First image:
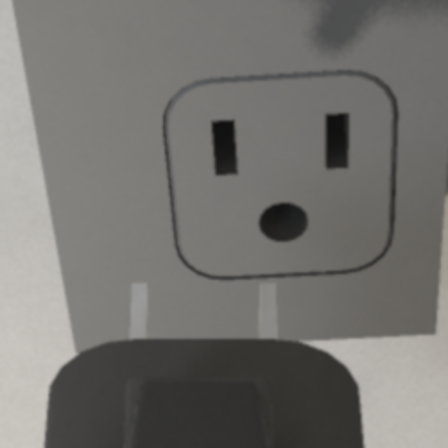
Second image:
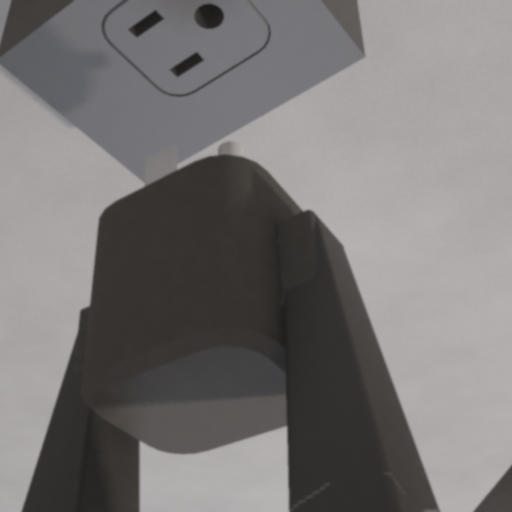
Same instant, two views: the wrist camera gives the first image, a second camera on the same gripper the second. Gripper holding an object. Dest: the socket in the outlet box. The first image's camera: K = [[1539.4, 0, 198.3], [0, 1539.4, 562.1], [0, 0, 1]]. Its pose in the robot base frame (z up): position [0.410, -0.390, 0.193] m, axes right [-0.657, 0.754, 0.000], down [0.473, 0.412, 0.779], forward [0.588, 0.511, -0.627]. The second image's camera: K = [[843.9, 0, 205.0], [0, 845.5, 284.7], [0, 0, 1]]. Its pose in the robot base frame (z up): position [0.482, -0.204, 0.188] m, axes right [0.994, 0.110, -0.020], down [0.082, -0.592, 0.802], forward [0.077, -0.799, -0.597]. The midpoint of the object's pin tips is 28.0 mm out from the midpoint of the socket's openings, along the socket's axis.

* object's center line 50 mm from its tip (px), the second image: [203, 394]
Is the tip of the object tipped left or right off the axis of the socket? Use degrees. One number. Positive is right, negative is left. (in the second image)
-1
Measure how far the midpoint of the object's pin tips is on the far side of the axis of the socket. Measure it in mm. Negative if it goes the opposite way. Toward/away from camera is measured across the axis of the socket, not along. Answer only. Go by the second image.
8.1
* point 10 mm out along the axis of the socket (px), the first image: [285, 237]
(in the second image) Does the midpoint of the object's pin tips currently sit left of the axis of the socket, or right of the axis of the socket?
right
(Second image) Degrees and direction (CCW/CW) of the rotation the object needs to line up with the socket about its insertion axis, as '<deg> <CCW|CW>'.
4 CCW
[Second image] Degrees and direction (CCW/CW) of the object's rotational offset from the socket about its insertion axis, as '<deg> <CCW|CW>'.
4 CW
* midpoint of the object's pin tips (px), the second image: [204, 161]
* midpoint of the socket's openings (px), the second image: [186, 31]
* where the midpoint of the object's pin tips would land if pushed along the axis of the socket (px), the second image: [206, 65]
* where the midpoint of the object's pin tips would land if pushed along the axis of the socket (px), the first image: [203, 172]
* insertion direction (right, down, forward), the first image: [0.00, -0.78, 0.63]
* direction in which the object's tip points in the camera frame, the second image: [0.00, -0.79, 0.61]
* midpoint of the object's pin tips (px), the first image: [203, 340]
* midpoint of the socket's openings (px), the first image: [282, 181]
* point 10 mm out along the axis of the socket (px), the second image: [184, 64]
